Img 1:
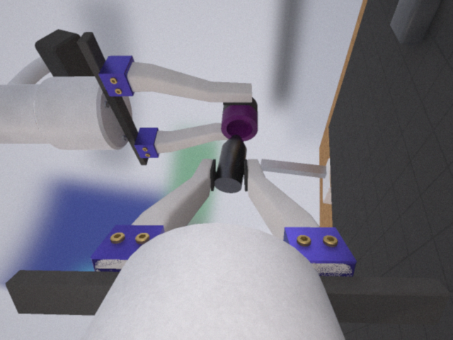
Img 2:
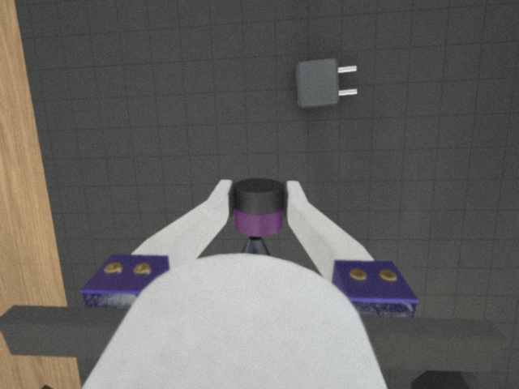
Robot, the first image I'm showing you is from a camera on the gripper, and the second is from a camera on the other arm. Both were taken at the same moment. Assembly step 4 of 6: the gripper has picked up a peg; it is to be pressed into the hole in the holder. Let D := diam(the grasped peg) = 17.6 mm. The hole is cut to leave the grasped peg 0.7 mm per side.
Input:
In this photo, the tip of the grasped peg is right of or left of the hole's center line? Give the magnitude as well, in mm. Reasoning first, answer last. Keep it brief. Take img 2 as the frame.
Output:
Tip at (255, 237), hole at (258, 225)
Gap along the axis ≈ 7.2 mm
Pushed straight in, it lands at (255, 226)
Its miss has a component of 3.1 px left
Scale that way ≈ 1.77 px/mm
Offset = 3.1 / 1.77 = 1.8 mm
=> Left, 1.8 mm
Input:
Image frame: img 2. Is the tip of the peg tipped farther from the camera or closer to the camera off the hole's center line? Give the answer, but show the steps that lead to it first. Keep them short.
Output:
Tip at (255, 237)
10 mm back along its center line: (255, 254)
If it were straight, that would be at (255, 253)
The difference has a component of 0.8 px closer to the camera
At about 0.92 px/mm, that's 0.8 / 0.92 = 0.9 mm
Its rear end leans asin(0.9 / 10) = 5° that way, so its tip points farther from the camera
=> Farther
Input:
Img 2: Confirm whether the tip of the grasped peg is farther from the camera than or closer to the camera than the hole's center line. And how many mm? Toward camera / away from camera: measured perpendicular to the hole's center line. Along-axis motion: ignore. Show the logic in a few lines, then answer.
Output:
Img 2: tip at (255, 237), hole at (258, 225)
Img 1: tip at (236, 138), hole at (239, 129)
Let g be the gap along the axis, d the offset away from img 2's camera, and s the offset to the right in img 2
s ≈ -1.7 mm
In img 2 it looks 7.3 mm out along the axis: 0.9 g - 0.44 d = 7.3
In img 1 it looks -1.8 mm across the axis (right is positive): 1.0 d + 0.01 s = -1.8
Solving: g = 7.2 mm, d = -1.8 mm
=> Closer, 1.8 mm
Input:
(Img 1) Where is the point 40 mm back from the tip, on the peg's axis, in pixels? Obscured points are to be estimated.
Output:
(227, 185)
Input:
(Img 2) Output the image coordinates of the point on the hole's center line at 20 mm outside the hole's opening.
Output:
(258, 255)
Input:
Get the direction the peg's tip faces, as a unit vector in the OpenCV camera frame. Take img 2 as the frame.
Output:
[0.01, -0.97, -0.25]
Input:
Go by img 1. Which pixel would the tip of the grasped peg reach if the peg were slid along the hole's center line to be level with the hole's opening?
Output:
(236, 130)
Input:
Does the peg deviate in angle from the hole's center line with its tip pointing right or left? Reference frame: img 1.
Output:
Right
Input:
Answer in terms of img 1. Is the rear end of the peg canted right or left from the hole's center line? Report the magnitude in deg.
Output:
Left, 5°
